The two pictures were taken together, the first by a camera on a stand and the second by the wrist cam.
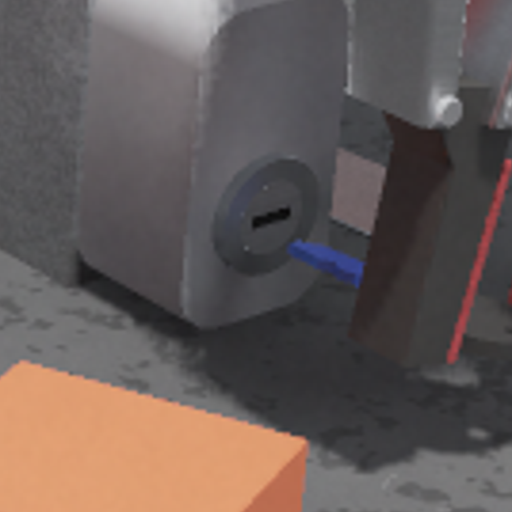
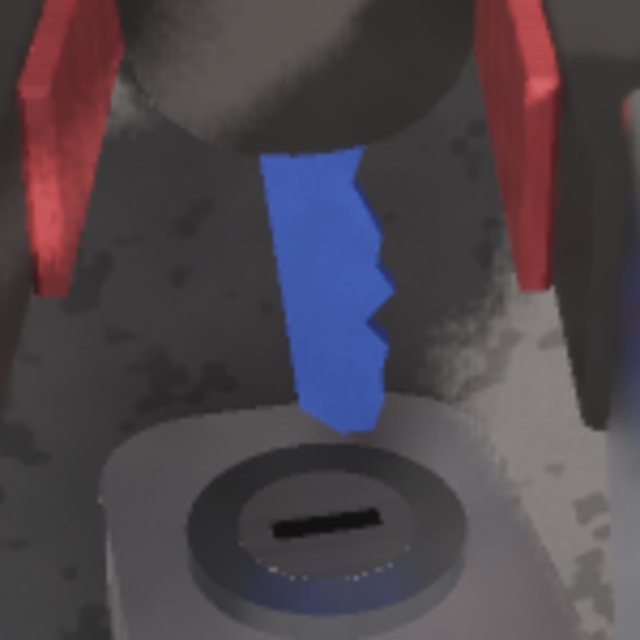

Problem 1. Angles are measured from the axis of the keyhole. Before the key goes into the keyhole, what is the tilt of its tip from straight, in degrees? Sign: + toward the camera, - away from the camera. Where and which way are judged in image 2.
-2°
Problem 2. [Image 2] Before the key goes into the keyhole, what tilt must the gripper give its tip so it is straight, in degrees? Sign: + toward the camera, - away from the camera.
+2°
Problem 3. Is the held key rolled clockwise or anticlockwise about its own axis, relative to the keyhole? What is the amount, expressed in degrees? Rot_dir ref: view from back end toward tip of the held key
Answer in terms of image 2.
Clockwise, 12 degrees
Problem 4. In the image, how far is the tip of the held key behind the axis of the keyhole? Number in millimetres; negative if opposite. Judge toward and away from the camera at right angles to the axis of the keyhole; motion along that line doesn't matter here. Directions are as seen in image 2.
2.1
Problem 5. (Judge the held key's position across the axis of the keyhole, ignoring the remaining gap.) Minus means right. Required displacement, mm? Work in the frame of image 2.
2.5 mm
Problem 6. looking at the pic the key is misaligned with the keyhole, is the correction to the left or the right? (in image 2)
to the left
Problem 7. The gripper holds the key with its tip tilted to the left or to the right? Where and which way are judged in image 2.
The tip is tilted to the right.
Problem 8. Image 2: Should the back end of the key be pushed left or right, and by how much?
Right, 6°
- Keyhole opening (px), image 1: [271, 217]
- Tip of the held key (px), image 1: [293, 247]
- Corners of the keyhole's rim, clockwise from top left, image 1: [253, 217], [291, 205], [289, 217], [251, 229]
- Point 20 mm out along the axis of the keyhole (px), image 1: [351, 258]
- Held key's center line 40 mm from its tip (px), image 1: [479, 325]
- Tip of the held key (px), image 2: [357, 423]
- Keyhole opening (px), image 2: [326, 524]
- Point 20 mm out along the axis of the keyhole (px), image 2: [326, 325]
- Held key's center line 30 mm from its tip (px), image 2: [312, 102]
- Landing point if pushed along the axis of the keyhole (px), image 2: [356, 508]
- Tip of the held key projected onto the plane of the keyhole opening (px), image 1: [258, 229]
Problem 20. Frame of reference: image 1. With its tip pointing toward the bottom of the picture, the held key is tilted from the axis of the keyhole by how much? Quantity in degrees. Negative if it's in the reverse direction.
4
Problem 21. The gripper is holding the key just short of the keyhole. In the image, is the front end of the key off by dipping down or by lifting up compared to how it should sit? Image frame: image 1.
down
